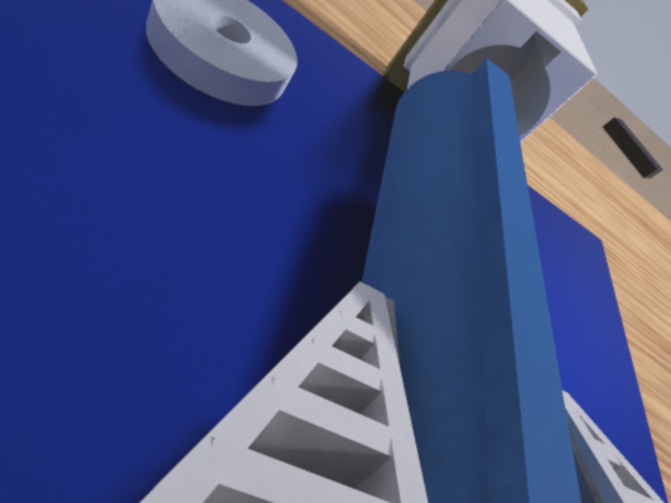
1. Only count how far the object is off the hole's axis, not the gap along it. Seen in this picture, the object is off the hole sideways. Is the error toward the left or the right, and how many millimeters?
Toward the left, 13.5 mm
